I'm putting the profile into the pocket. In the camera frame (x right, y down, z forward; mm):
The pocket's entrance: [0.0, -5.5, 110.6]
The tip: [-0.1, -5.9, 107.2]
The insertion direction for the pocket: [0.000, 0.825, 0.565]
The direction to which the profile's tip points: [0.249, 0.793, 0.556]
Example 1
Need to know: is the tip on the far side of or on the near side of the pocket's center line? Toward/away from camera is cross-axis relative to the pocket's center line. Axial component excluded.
near side
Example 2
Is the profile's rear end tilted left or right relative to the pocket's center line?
left
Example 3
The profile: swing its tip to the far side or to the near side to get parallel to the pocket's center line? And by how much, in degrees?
near side, 1°
